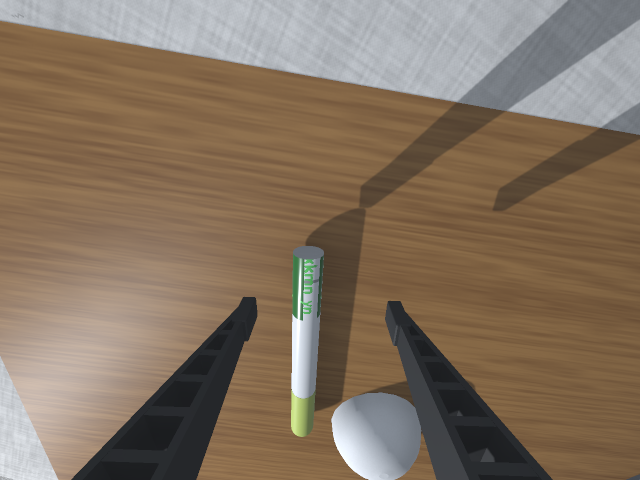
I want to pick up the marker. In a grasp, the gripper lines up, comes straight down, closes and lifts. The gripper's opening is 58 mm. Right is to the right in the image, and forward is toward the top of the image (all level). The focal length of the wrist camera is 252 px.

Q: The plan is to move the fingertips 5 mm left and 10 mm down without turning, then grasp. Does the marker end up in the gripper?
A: No

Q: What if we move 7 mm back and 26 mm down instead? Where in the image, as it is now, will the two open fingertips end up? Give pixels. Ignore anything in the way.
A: [270, 287] and [374, 290]

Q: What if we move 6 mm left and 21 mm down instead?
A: [255, 281] and [365, 284]

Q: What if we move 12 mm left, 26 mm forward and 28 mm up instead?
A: [188, 296] and [376, 301]

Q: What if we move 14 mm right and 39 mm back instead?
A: [292, 369] and [406, 372]

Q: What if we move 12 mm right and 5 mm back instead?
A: [283, 316] and [410, 320]
